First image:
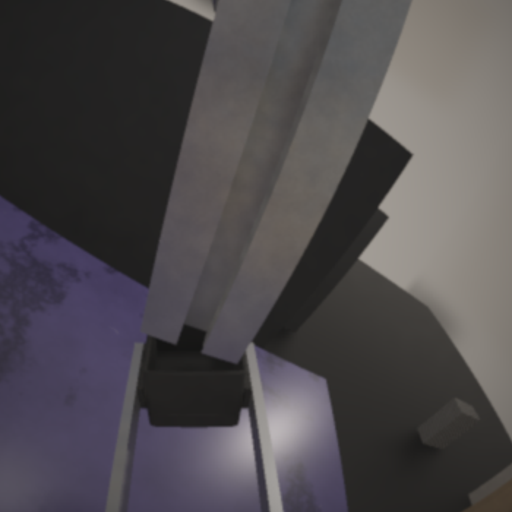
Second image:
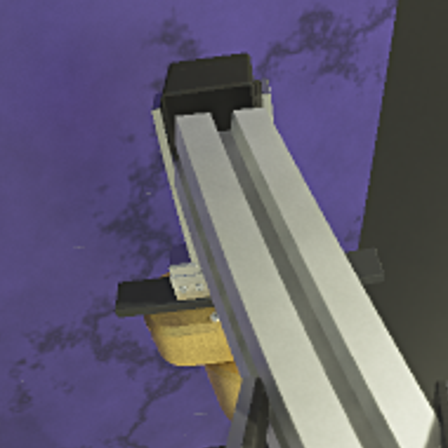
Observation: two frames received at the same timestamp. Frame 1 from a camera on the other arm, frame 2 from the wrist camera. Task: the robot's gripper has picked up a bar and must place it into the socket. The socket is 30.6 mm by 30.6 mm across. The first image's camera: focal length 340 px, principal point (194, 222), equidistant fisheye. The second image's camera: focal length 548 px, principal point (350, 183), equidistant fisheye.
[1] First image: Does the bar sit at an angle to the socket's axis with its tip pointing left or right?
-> Left
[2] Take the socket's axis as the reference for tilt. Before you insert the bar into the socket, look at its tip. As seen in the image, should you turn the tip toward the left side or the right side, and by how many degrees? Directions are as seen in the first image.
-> The right side, 13.5 degrees
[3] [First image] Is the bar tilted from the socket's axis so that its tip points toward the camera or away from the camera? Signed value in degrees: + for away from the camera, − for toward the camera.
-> 14.0
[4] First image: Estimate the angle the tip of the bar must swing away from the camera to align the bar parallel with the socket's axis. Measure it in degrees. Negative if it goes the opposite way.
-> -14.0
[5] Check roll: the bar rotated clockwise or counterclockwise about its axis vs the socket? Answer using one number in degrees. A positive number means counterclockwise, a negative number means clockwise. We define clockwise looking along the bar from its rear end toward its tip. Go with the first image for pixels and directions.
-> -11.7
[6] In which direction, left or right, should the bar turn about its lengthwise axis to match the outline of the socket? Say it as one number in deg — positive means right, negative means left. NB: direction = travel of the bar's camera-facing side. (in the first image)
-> 11.7
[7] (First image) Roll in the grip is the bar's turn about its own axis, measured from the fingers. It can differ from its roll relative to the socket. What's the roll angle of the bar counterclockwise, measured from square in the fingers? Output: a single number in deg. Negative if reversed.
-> -14.5
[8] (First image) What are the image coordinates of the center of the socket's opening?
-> (194, 339)
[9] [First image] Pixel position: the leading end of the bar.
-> (199, 312)
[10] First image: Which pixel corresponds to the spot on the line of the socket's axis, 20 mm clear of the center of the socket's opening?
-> (194, 291)
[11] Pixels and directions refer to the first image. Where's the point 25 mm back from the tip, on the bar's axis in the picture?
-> (221, 255)
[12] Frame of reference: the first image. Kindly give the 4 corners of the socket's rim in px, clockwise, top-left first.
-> (153, 312), (234, 312), (243, 370), (144, 370)
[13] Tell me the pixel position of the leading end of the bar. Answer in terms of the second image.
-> (217, 146)
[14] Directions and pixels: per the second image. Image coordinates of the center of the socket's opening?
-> (212, 129)
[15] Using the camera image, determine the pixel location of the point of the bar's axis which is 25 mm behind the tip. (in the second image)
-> (239, 198)
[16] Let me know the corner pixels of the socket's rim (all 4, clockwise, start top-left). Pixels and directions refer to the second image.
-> (163, 96), (250, 85), (259, 159), (179, 170)
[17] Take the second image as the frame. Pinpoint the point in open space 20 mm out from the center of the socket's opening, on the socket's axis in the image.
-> (212, 158)
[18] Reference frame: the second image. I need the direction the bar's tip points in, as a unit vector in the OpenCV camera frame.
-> [-0.42, -0.69, 0.59]
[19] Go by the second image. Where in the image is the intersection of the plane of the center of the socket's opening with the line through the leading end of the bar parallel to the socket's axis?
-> (218, 130)
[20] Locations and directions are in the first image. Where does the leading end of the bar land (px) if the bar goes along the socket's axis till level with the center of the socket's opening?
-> (199, 340)
